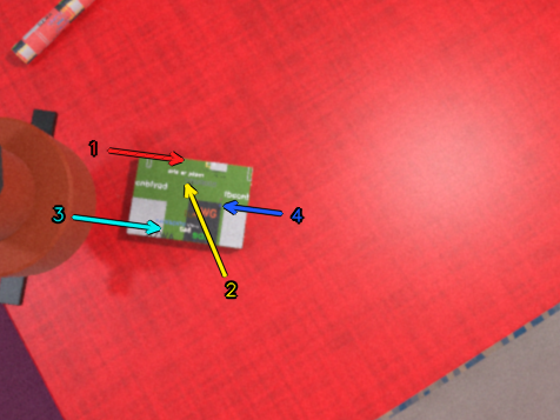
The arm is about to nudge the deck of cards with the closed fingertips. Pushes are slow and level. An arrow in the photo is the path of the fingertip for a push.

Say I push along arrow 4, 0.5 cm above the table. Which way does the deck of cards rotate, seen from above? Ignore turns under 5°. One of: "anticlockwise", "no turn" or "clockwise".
no turn
